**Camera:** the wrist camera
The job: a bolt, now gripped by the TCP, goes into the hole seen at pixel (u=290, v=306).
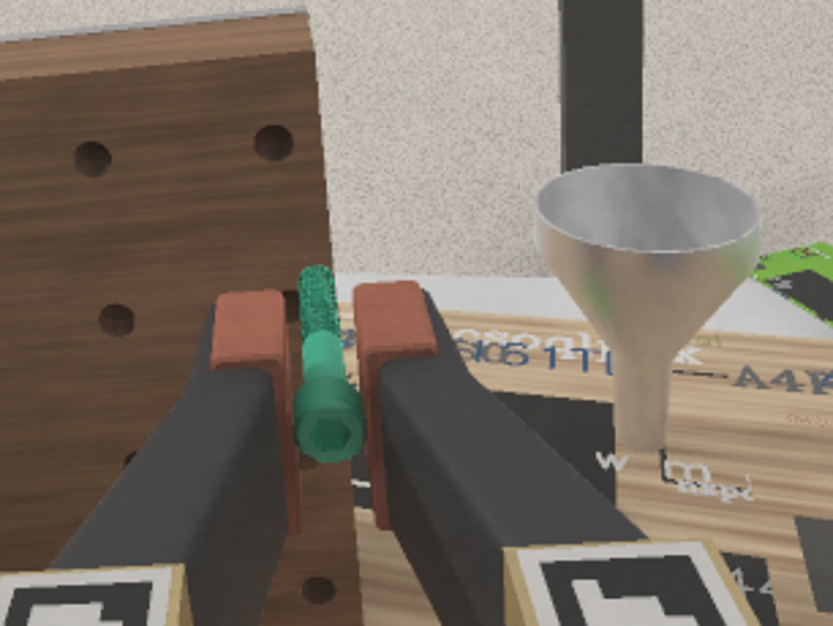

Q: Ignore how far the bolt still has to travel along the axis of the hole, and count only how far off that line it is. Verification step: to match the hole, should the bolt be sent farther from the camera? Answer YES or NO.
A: YES
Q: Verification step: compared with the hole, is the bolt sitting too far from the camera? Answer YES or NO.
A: NO
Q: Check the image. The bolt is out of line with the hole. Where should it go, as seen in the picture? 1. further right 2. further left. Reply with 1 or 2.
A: 2
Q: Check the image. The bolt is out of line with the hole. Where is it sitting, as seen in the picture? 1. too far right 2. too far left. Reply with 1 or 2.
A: 1
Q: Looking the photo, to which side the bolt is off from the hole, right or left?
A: Right
